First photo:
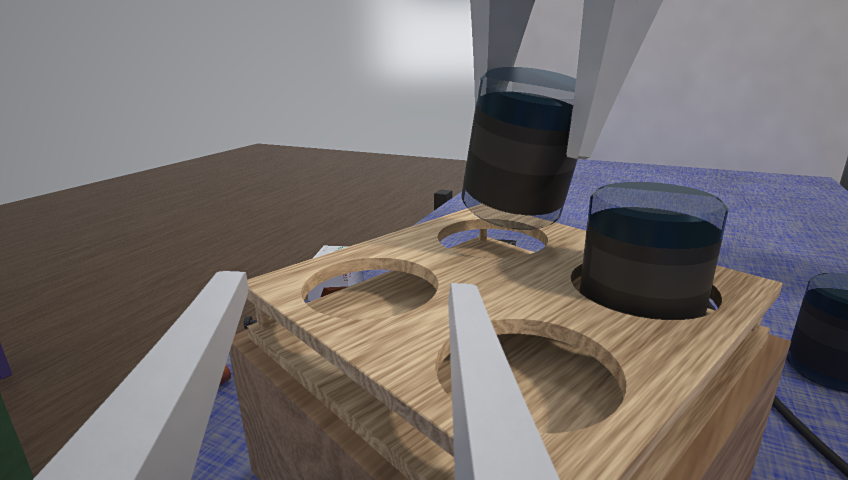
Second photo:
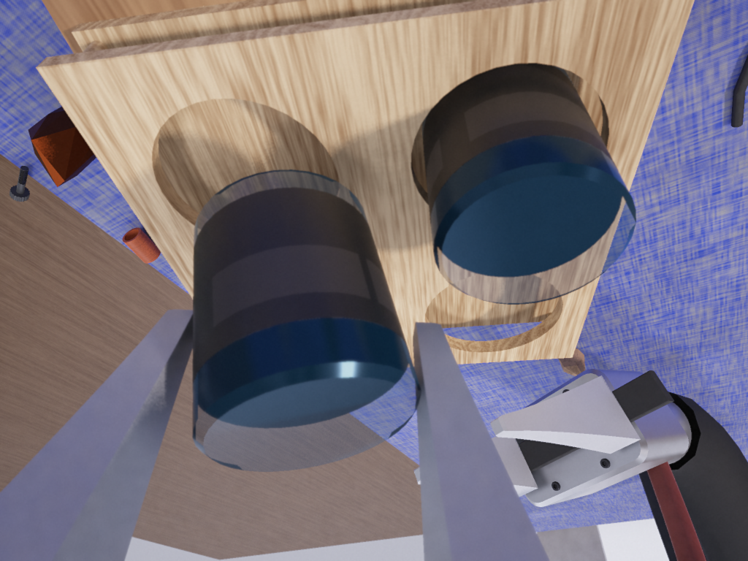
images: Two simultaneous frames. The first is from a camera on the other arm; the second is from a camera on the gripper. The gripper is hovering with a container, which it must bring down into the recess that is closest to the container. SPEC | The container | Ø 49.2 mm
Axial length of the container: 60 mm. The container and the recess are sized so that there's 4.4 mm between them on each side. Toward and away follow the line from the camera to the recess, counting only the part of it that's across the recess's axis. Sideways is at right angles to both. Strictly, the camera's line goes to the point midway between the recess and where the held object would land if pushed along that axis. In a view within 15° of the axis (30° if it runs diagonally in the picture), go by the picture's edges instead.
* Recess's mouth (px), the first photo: [492, 236]
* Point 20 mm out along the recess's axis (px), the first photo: [493, 200]
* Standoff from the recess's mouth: 21.0 mm
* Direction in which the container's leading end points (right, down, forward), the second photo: [-0.23, -0.76, 0.61]
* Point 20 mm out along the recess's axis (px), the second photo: [235, 227]
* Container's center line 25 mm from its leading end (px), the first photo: [520, 158]

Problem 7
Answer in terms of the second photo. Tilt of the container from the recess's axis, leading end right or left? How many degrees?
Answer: Left, 14°
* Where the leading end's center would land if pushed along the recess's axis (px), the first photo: [508, 244]
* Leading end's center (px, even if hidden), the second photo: [283, 234]
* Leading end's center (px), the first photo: [510, 205]
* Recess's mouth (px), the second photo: [248, 183]
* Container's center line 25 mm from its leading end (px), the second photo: [294, 301]
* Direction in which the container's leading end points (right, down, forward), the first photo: [-0.10, 0.83, 0.55]
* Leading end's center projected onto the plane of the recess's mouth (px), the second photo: [292, 188]

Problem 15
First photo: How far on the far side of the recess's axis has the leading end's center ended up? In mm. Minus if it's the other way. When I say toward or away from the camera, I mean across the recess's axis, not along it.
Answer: -11.0

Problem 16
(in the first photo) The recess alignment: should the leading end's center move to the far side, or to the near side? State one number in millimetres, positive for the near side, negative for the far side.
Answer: -11.0
